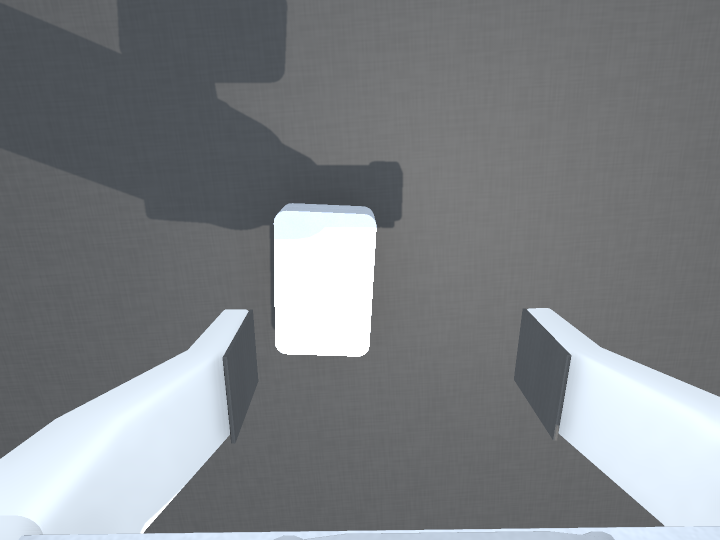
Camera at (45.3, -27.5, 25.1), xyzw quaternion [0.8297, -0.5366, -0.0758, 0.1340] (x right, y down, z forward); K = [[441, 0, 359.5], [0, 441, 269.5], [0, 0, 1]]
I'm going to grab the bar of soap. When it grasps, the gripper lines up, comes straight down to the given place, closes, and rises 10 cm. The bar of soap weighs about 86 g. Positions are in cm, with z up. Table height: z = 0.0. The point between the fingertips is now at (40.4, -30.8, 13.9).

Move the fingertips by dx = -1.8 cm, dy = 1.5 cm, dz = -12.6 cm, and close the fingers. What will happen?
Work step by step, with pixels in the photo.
Open fingertips: (266, 258) and (398, 258)
Their height above the table: 1.4 cm
Way in: clear.
The fingers overlap it by 1.1 cm from their tips.
Width at the pads: 5.4 cm
Once gripped, the pads press on it head-on.
Weight: about 86 g
Center of mass: (325, 280), 1.4 cm horizontally from the middle of where it's gripped
The pads can hold that.
Answer: It's held firmly, and lifts cleanly.

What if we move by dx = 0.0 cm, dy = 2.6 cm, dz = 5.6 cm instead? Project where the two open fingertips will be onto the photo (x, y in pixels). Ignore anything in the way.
(16, 454) and (499, 449)

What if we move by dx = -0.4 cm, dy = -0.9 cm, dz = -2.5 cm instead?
(292, 331) and (508, 330)

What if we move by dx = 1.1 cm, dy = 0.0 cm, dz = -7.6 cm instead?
(300, 245) and (468, 244)

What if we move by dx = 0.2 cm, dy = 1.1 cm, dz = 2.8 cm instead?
(183, 381) and (524, 379)
